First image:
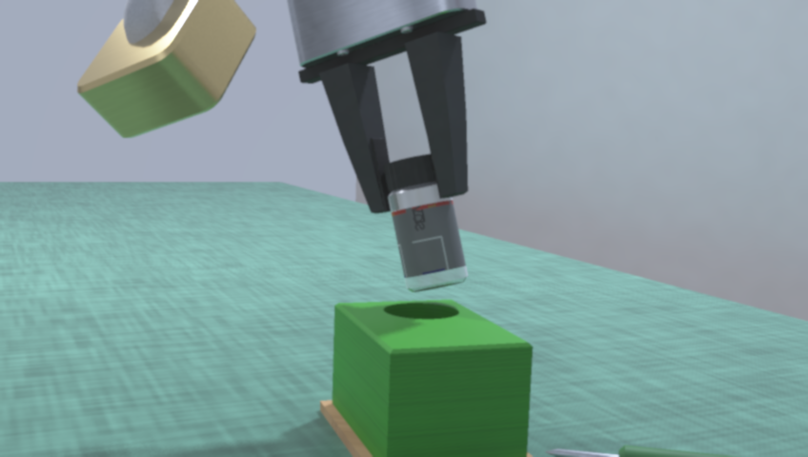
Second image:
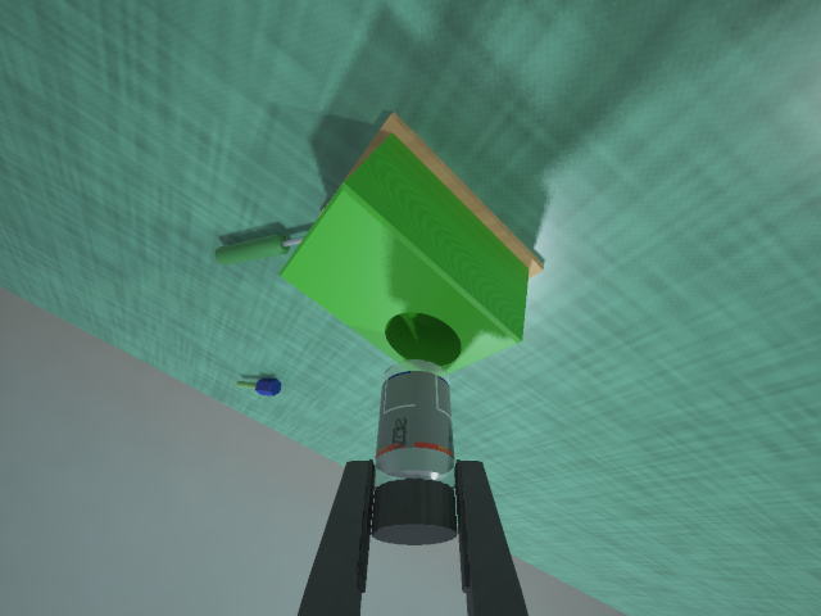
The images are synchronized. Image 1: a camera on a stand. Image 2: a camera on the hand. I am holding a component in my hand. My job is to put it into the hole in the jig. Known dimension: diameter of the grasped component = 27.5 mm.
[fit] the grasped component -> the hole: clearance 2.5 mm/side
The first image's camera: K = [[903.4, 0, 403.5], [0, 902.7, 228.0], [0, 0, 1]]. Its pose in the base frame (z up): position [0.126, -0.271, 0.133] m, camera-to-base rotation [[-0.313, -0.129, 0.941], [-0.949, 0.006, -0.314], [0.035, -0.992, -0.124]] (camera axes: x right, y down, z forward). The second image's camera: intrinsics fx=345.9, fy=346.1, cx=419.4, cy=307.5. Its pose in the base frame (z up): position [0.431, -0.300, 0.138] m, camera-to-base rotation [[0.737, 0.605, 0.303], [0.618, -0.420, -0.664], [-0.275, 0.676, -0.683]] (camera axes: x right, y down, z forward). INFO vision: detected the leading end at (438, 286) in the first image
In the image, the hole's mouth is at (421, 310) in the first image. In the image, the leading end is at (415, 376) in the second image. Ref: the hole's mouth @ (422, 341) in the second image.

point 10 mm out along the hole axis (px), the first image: (422, 287)
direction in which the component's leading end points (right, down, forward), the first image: [0.20, 0.98, -0.02]
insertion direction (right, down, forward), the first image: [-0.04, 0.99, 0.12]
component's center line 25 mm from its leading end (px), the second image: (415, 433)
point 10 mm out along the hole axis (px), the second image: (415, 360)
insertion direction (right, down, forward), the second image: [0.27, -0.68, 0.68]
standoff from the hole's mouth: 8.5 mm
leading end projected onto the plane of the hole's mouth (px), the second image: (421, 360)
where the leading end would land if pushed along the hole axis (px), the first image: (437, 305)

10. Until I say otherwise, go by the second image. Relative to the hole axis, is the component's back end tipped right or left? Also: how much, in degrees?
15.6 degrees right

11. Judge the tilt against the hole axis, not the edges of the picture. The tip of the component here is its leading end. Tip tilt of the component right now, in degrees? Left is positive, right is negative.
+15.6°

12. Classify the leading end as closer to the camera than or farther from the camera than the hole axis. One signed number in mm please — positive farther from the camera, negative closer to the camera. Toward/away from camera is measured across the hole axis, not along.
+13.1

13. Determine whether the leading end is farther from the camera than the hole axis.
yes

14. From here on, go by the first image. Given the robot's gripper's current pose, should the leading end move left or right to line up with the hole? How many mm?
6.9 mm left

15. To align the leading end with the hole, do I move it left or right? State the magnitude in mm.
6.9 mm left

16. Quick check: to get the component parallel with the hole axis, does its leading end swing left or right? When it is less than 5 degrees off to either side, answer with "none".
left

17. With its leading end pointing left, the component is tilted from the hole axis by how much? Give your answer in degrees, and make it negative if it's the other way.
-13.8
